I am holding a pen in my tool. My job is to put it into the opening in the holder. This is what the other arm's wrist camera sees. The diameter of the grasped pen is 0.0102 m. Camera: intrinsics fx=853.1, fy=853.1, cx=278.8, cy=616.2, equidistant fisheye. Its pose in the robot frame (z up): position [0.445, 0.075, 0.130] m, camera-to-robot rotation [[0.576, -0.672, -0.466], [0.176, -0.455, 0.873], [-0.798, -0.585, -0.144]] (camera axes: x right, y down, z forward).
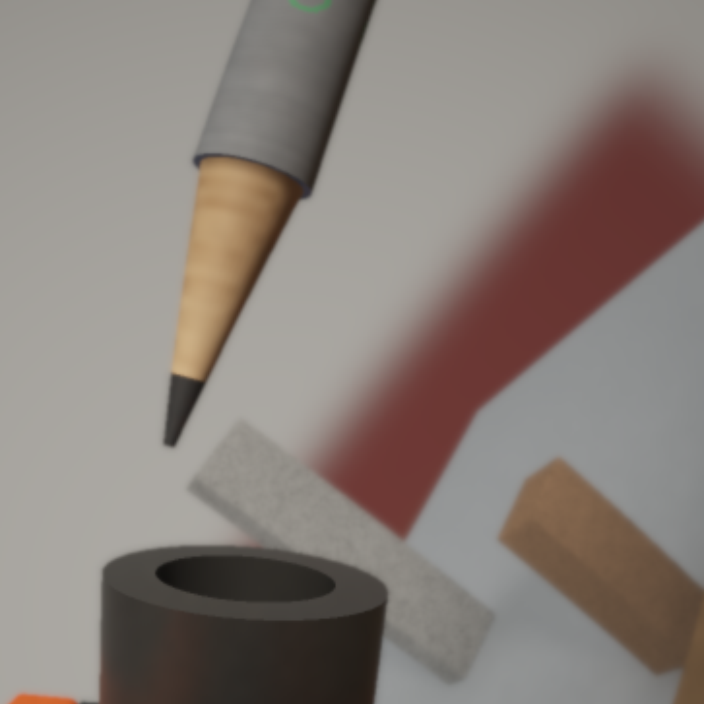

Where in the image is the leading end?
(168, 446)
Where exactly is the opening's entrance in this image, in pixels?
(245, 576)
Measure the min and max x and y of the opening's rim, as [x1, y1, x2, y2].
[155, 555, 335, 602]
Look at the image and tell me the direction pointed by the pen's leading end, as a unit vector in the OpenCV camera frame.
[-0.29, 0.93, 0.21]
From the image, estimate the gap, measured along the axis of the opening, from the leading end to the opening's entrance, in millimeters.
5.4 mm
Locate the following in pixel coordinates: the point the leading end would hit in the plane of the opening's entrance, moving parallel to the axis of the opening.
(164, 511)
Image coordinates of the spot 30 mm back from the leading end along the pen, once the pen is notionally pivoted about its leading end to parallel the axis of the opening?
(198, 86)
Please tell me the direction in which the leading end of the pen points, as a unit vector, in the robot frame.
[-0.89, -0.29, -0.35]
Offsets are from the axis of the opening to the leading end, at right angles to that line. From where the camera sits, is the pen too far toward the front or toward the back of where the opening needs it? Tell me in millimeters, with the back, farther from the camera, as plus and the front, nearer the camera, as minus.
+19.8 mm
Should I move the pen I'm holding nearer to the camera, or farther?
I should move it nearer.
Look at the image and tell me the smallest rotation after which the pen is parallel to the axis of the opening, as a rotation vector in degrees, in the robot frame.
[5, -11, -4]
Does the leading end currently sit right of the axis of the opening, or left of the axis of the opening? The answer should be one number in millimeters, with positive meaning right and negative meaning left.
-5.9
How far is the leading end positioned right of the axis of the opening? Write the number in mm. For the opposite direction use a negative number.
-5.9
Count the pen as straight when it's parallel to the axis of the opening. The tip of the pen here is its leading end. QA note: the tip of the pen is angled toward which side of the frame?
Left
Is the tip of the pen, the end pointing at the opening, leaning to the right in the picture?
No
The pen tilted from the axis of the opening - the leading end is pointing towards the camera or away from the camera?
Towards
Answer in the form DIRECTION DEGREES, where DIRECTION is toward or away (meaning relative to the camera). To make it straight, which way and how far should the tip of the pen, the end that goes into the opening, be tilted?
away 3
